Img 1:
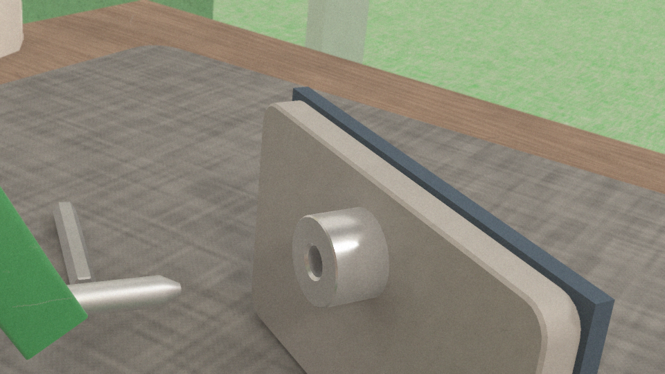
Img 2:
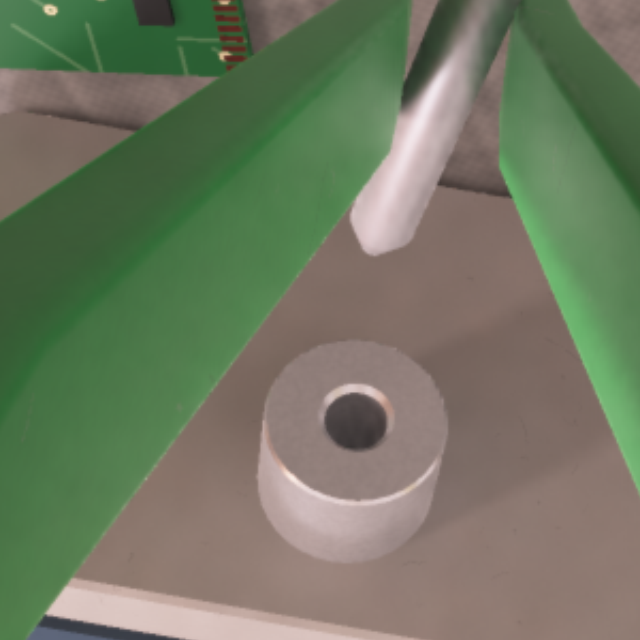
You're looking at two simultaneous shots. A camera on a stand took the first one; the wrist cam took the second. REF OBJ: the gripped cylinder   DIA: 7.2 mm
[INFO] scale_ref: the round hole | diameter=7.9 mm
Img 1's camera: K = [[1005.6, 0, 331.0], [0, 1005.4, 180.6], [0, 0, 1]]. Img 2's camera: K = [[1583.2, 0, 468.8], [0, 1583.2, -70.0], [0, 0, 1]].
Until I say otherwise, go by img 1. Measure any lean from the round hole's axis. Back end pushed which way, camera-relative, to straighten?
Toward the camera.

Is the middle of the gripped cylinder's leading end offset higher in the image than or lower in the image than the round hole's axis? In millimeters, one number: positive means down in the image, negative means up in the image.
+0.5

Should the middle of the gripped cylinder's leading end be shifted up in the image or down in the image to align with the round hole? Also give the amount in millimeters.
0.5 mm up

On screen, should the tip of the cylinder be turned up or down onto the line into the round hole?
up

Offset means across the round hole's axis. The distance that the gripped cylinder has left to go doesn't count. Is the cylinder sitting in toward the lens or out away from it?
in
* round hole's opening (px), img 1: (313, 262)
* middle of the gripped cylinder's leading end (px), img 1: (180, 288)
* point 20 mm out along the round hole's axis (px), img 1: (237, 275)
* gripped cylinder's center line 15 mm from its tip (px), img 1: (112, 296)
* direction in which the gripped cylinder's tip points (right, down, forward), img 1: [0.94, -0.07, 0.34]
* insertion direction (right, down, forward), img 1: [0.87, -0.12, 0.48]
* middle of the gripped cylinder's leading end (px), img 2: (372, 245)
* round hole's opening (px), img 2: (356, 417)
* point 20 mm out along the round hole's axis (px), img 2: (372, 324)
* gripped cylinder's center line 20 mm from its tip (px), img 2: (423, 129)
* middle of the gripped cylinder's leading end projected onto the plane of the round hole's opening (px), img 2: (345, 417)
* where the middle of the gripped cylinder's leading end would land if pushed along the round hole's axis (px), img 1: (315, 263)

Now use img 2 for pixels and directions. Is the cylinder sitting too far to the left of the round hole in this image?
Yes

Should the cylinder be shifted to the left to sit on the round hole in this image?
No
